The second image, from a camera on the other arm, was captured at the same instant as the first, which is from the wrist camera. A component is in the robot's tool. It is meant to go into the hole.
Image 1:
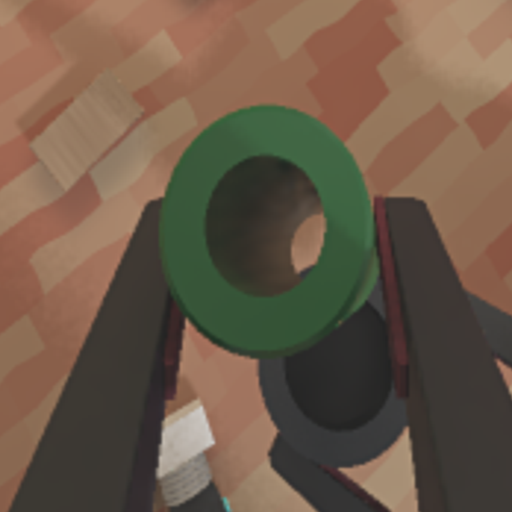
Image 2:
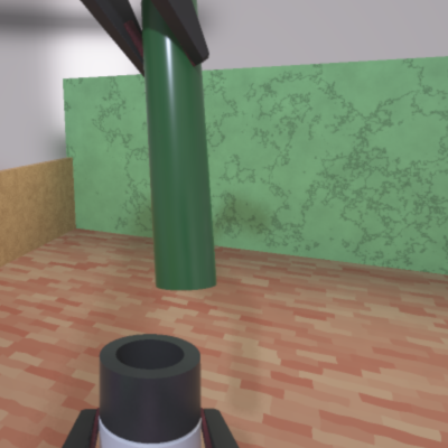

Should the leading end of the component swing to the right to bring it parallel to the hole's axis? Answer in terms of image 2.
No
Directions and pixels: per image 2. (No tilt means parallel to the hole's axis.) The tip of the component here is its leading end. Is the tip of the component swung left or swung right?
It's swung right.
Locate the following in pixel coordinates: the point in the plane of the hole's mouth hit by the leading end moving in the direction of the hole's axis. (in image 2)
[186, 338]
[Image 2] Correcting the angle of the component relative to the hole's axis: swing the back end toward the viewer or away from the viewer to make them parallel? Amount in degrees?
Toward, 4°
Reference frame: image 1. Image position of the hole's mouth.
[339, 358]
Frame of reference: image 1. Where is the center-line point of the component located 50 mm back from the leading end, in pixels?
[308, 244]
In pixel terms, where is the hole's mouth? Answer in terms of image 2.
[149, 353]
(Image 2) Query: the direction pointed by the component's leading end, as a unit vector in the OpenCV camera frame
[0.05, 0.99, -0.11]
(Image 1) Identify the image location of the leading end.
[323, 251]
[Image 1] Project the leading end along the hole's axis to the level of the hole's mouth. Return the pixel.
[320, 254]
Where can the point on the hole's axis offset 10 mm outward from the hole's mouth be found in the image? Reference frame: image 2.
[149, 326]
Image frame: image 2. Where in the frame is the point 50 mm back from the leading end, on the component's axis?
[178, 166]
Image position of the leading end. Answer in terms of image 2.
[185, 284]
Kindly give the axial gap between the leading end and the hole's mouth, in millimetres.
22.3 mm
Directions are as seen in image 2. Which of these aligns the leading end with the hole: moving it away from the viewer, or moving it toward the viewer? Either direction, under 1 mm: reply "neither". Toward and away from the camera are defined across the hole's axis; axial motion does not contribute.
Toward
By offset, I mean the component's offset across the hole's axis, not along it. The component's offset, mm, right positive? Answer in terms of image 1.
-4.1 mm
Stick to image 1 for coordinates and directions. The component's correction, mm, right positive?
4.1 mm
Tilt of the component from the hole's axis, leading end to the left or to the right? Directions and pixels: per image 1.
Right
